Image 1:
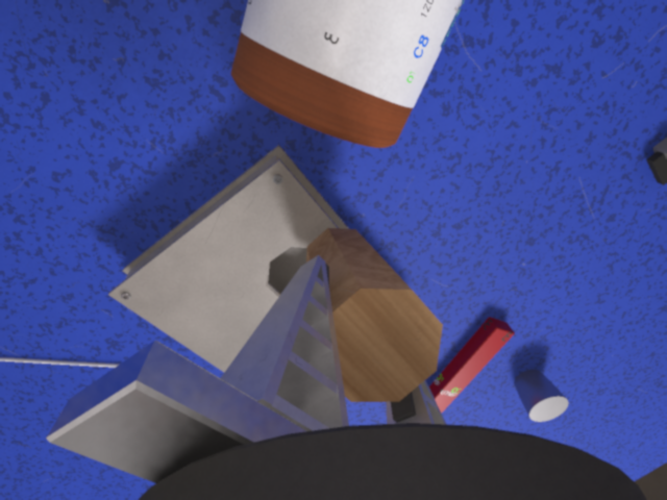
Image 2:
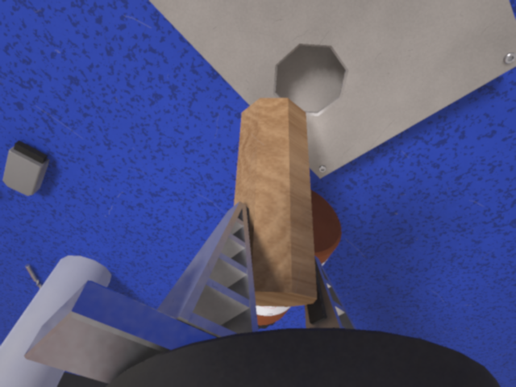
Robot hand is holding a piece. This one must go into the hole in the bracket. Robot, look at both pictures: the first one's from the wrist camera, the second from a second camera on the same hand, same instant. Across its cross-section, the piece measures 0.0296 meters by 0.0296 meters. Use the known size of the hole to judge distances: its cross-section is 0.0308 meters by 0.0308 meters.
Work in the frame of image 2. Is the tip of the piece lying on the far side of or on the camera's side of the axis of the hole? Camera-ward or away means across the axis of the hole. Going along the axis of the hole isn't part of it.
far side

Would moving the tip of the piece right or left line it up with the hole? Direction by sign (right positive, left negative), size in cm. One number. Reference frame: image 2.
1.64

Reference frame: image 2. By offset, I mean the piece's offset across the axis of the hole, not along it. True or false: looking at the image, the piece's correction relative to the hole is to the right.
True

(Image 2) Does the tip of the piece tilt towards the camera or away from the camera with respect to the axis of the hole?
towards
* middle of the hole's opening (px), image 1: [300, 275]
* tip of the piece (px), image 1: [339, 260]
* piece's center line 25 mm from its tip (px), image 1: [347, 277]
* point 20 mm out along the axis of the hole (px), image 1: [303, 302]
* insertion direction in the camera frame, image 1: [-0.13, -0.53, 0.84]
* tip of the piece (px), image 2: [273, 121]
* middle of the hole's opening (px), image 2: [309, 82]
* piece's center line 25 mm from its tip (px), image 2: [273, 164]
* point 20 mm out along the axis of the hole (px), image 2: [311, 101]
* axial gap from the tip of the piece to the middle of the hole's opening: 0.96 cm
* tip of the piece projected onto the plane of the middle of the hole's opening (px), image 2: [274, 112]
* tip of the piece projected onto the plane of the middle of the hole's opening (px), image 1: [336, 249]
